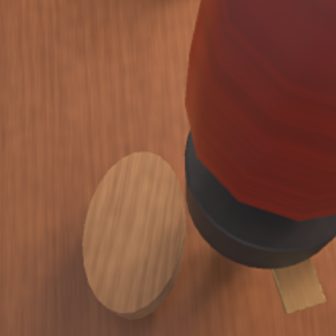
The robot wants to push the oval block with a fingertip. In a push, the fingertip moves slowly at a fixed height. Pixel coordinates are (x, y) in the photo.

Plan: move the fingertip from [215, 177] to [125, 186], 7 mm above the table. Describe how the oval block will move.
It slides, and turns counterclockwise by about 35° (seen from above).
